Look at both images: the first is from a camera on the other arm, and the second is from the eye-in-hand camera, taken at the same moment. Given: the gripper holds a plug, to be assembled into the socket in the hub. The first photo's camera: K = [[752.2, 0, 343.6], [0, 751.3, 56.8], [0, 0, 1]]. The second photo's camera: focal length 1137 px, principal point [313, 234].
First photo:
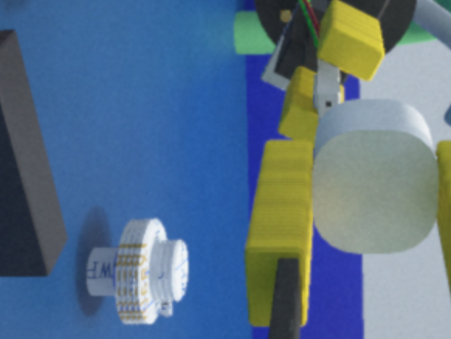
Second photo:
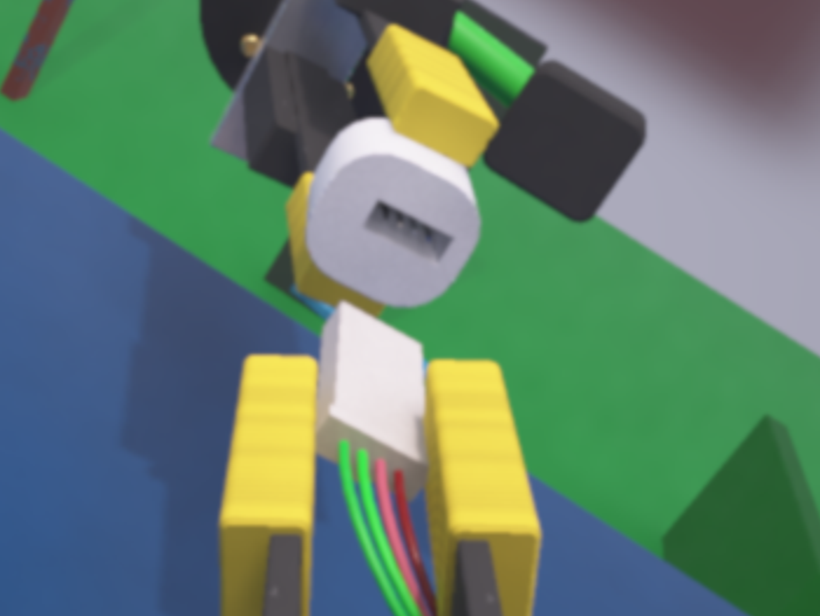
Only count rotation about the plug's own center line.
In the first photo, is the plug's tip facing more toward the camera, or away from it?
Toward
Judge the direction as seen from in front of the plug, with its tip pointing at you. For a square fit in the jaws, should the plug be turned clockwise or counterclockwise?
Clockwise
